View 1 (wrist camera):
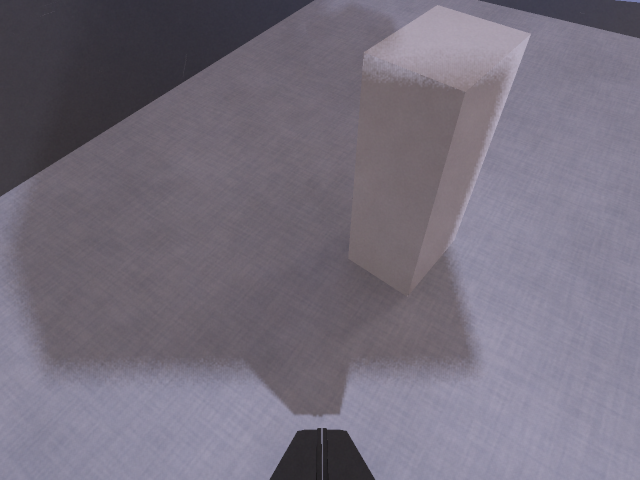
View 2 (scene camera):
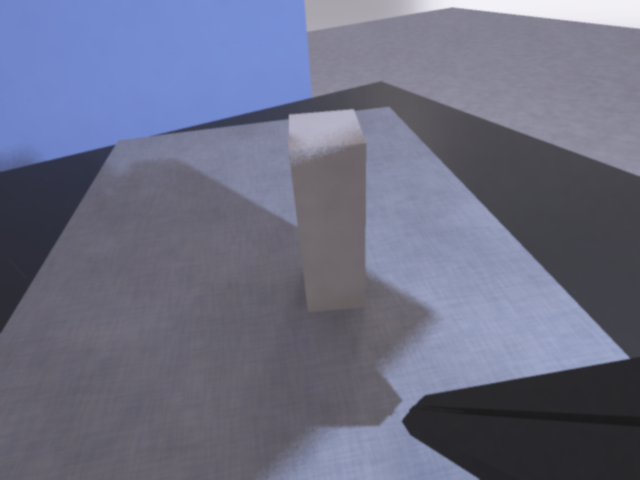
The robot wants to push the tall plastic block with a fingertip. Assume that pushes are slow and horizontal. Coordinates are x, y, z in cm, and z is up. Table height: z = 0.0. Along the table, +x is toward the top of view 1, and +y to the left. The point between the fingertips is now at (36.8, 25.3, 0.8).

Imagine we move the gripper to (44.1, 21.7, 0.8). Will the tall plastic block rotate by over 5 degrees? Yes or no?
Yes

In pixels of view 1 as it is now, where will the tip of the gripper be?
(412, 241)
